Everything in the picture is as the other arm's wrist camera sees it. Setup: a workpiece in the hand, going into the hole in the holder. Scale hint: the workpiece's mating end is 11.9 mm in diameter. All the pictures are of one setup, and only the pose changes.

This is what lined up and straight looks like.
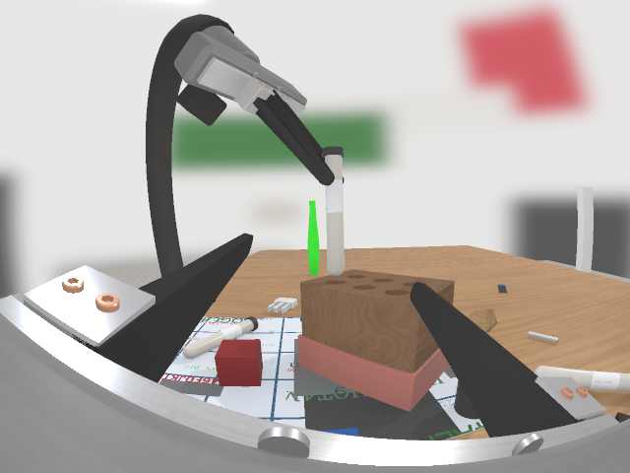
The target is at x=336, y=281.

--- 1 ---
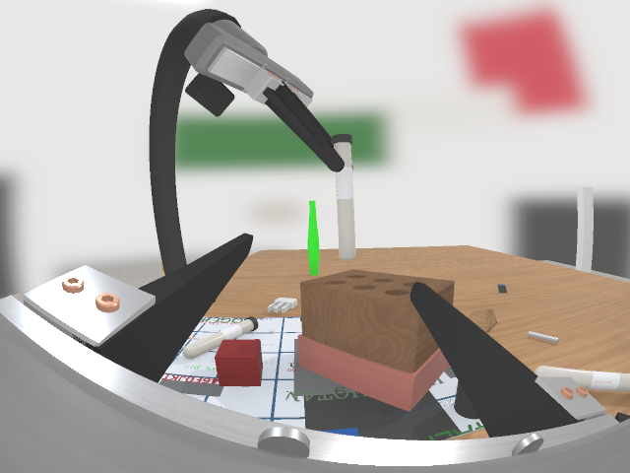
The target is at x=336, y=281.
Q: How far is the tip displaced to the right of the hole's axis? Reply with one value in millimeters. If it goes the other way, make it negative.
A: 8
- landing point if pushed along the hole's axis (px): x=347, y=279
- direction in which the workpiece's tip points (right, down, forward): [0.05, 0.99, 0.11]

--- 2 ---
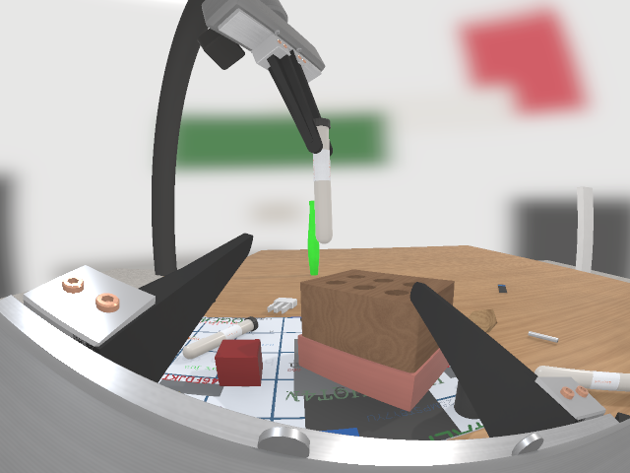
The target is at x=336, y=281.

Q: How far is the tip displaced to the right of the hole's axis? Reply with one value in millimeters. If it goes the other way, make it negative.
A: -8
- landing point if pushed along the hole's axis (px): x=325, y=280
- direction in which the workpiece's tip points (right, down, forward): [0.03, 1.00, 0.06]

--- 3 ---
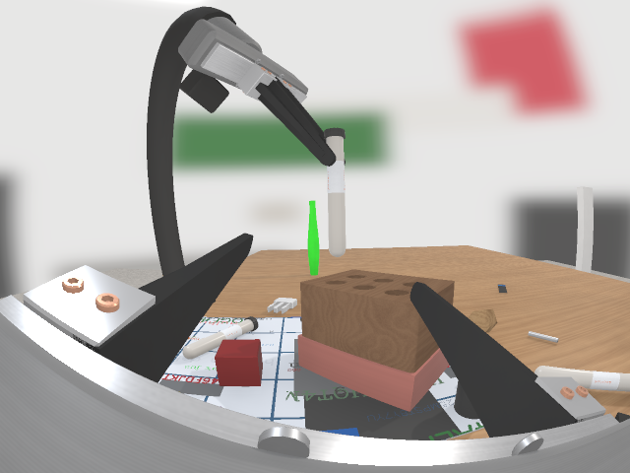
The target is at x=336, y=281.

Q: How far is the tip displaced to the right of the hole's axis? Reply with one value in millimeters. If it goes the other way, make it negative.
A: 1
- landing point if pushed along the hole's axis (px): x=337, y=281
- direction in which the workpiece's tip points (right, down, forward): [0.02, 1.00, 0.06]

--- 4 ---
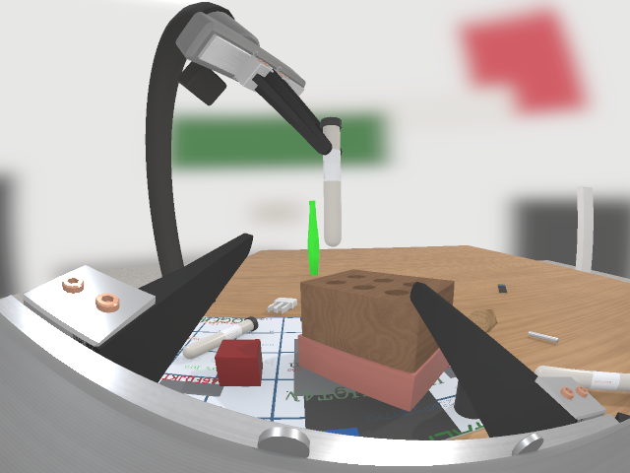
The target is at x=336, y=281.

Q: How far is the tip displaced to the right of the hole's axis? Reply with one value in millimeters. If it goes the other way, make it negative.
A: -2
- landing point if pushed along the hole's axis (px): x=333, y=283
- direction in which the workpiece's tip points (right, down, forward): [0.01, 1.00, 0.02]

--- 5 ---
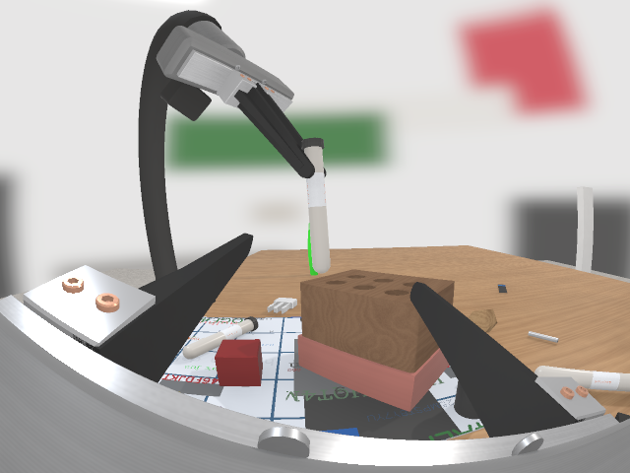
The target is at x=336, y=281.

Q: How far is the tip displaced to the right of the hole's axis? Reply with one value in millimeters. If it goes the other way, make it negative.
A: -9
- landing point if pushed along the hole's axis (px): x=322, y=285
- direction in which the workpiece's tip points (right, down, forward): [0.07, 1.00, 0.06]

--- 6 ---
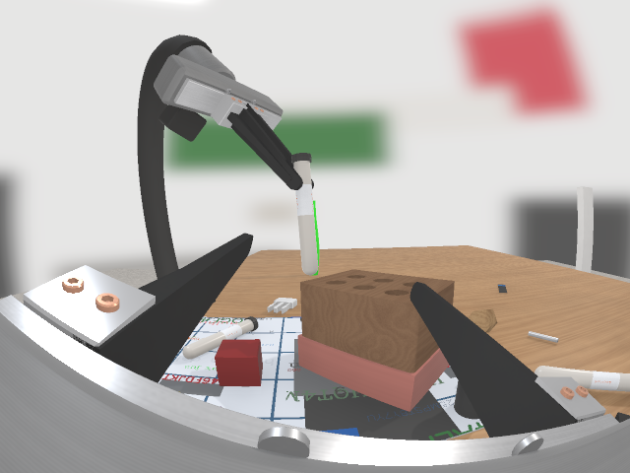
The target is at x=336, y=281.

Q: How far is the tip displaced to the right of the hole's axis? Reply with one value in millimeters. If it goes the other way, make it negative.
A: -18
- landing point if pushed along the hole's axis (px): x=310, y=279
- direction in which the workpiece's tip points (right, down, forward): [0.08, 1.00, 0.03]

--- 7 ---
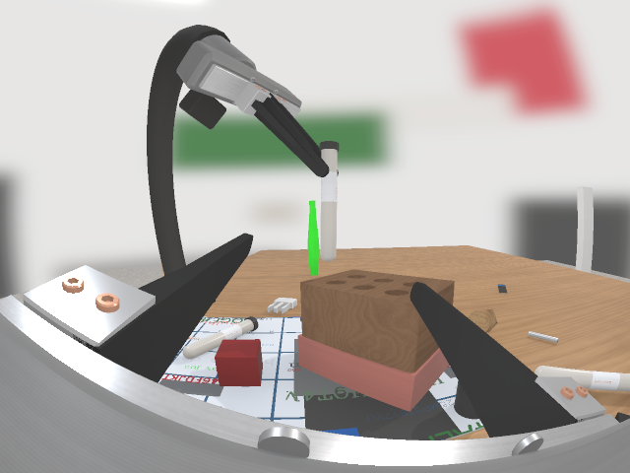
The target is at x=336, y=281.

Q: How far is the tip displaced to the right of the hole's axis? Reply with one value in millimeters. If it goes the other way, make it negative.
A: -6
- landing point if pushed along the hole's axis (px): x=328, y=278
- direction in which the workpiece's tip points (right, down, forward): [-0.01, 1.00, 0.04]
